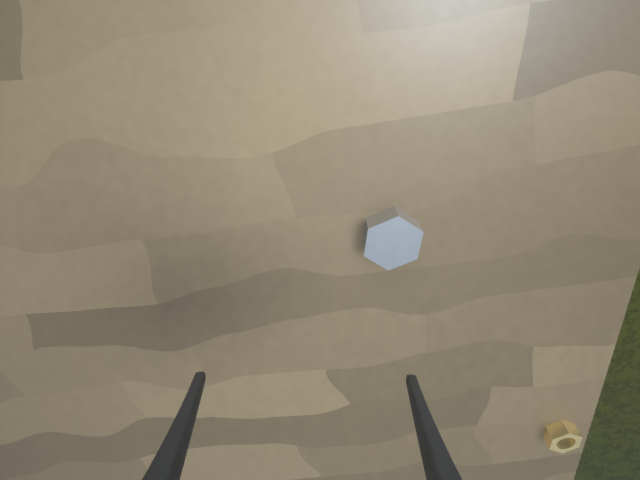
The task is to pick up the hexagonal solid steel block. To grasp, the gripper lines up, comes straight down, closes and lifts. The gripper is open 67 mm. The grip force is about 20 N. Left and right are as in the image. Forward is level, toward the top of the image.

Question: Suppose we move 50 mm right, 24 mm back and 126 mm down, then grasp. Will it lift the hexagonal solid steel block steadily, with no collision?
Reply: Yes.
